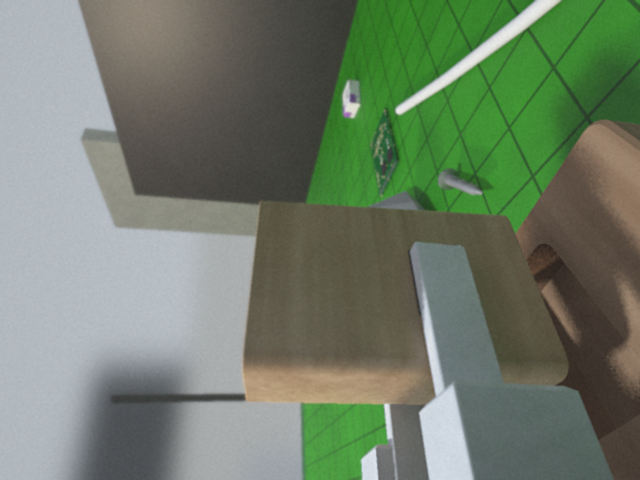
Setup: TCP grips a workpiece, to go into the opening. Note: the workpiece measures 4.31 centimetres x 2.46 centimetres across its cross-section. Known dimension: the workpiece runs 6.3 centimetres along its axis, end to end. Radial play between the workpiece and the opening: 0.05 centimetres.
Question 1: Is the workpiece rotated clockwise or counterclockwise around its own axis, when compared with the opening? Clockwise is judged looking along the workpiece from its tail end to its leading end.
Clockwise
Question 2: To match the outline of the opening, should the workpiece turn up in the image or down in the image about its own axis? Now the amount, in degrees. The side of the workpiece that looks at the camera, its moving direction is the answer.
9° up
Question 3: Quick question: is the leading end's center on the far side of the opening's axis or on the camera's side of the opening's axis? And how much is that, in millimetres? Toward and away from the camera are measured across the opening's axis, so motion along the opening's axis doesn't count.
2.6 mm to the far side
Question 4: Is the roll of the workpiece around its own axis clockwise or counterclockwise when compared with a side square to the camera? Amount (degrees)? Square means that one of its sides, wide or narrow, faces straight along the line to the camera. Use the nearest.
30° counterclockwise
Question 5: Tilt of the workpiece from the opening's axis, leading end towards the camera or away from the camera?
Towards
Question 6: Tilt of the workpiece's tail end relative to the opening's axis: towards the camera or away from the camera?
Away
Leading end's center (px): (509, 305)
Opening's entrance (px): (561, 334)
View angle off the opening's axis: 47°
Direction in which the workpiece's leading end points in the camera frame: [0.99, 0.05, 0.09]
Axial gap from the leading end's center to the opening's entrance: 12.2 mm
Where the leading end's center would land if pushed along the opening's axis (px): (551, 306)
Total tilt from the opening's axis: 6°
